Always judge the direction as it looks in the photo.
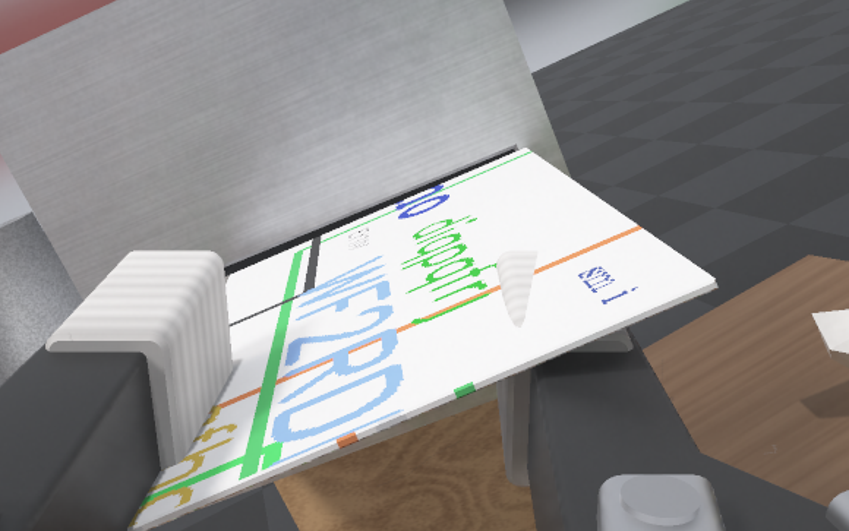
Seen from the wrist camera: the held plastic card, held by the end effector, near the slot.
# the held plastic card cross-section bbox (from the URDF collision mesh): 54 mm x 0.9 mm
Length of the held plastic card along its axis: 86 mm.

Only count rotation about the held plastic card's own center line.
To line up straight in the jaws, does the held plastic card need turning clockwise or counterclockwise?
Clockwise
